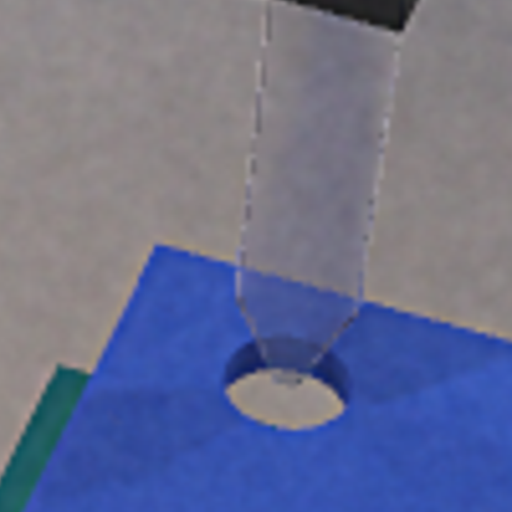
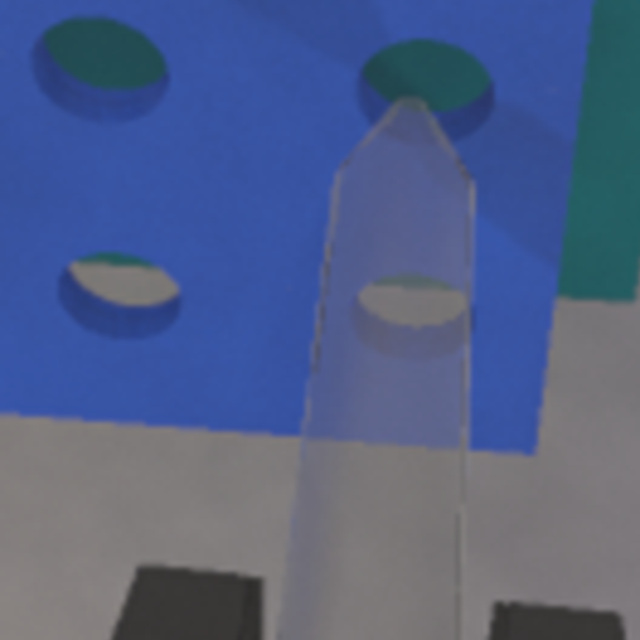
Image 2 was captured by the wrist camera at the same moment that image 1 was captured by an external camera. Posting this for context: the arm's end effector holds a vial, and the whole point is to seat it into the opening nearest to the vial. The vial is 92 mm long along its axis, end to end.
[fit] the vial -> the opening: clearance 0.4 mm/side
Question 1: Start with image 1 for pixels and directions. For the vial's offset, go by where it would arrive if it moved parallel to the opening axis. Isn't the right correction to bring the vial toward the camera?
No
